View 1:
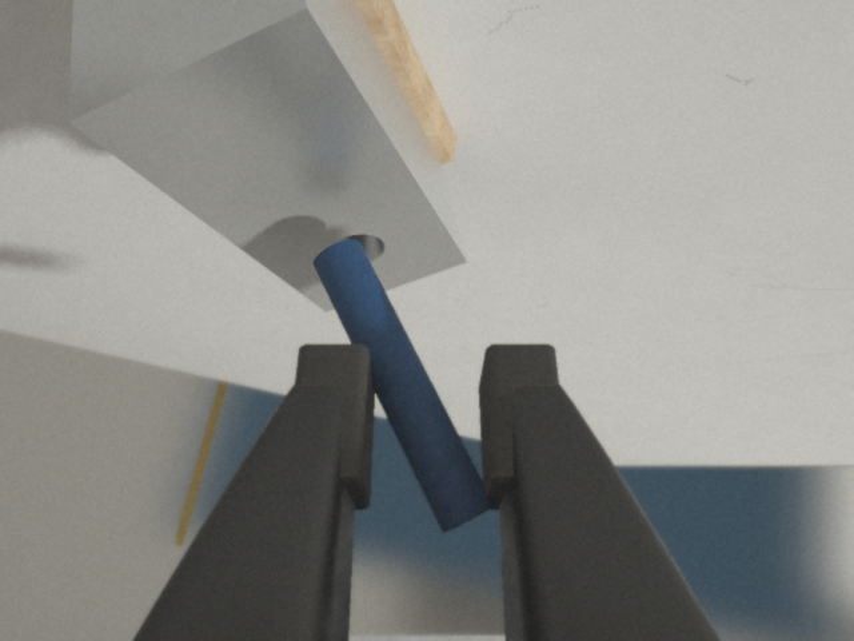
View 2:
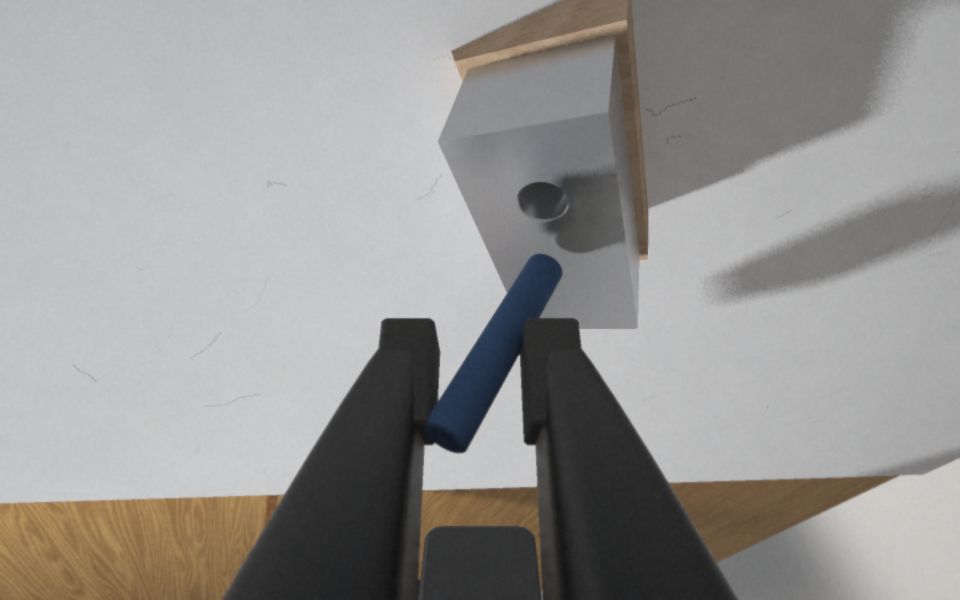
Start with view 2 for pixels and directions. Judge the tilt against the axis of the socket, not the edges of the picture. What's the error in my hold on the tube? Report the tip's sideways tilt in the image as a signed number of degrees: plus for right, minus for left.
15.0°
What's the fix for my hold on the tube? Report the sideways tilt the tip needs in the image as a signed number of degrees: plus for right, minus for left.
-15.0°
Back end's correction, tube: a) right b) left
a
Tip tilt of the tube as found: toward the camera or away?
As found, the tip is tilted 6.7° away from the camera.
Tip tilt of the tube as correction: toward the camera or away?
As correction, the tip should be tilted 6.7° toward the camera.
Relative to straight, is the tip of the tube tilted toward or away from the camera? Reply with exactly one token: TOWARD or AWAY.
AWAY
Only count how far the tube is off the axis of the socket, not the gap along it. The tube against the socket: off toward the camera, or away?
away
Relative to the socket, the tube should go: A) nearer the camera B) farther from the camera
A
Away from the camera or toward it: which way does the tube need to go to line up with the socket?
toward
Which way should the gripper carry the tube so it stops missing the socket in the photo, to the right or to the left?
It should carry it to the left.
